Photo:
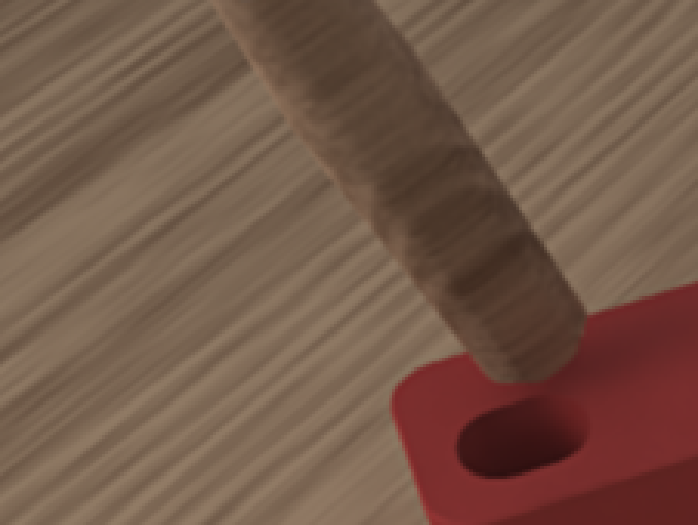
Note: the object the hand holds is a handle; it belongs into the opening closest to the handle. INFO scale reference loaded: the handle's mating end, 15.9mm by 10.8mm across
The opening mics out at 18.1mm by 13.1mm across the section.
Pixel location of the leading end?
[547, 357]
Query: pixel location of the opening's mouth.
[523, 436]
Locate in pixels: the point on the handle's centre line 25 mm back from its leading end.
[451, 224]
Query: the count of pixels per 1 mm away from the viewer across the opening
5.4
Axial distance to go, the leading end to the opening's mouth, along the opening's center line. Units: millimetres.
3.9 mm
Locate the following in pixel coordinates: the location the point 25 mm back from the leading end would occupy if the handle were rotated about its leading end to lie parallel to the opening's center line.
[504, 202]
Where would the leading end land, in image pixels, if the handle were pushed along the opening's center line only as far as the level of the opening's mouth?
[553, 378]
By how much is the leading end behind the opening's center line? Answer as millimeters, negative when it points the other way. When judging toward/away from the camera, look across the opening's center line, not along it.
9.2
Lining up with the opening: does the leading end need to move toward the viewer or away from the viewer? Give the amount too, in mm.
9.2 mm toward
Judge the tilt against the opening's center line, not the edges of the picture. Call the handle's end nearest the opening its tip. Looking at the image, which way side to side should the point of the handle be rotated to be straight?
Left
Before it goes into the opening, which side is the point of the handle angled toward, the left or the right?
It's angled toward the right.
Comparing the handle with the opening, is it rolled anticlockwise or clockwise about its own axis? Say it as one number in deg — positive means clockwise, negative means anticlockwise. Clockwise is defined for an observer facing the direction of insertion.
-10
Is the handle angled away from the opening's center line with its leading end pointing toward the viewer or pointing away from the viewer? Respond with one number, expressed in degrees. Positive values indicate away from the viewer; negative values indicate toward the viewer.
1
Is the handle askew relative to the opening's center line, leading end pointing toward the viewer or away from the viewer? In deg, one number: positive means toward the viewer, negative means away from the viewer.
-1
